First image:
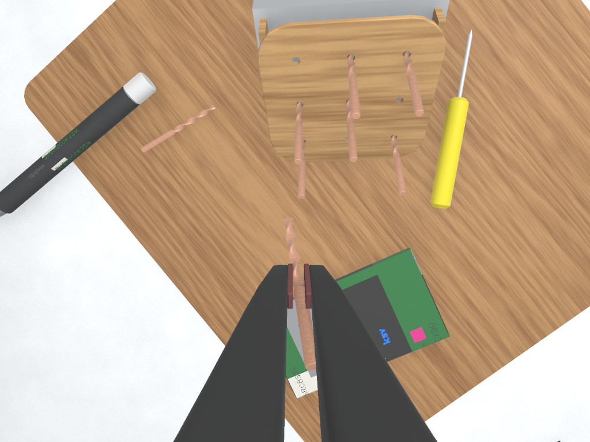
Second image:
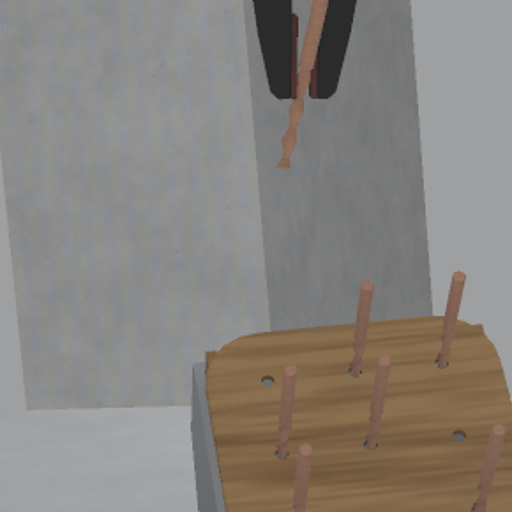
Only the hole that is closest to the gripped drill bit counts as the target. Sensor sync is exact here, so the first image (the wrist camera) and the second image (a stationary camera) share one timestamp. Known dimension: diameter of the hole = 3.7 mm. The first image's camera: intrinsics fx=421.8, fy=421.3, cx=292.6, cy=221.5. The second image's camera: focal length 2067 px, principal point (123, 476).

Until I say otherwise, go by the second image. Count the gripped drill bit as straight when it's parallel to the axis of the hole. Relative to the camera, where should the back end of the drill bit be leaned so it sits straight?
Toward the camera
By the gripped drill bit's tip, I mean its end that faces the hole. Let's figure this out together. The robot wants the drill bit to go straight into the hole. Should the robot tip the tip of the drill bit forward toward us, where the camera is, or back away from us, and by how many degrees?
Back away from us, 13 degrees.
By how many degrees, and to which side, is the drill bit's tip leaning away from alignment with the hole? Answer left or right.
6 degrees, left
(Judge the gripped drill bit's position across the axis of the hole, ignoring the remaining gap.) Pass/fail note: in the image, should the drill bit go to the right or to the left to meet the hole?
To the right
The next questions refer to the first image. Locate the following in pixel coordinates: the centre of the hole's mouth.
(296, 60)
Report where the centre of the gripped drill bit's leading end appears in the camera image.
(288, 219)
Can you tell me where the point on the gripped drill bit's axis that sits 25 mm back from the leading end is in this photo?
(297, 278)
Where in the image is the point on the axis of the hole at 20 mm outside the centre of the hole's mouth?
(295, 88)
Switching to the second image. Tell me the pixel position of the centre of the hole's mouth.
(268, 380)
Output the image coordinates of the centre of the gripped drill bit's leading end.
(283, 166)
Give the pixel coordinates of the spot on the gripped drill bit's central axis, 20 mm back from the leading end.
(298, 98)
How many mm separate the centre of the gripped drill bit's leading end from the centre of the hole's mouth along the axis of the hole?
89 mm
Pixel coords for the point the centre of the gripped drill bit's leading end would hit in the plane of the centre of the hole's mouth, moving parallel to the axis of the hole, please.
(265, 380)
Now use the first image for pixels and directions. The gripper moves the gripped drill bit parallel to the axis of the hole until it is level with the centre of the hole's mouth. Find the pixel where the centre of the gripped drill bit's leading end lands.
(294, 60)
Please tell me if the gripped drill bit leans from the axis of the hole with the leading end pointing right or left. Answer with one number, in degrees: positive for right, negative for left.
-8
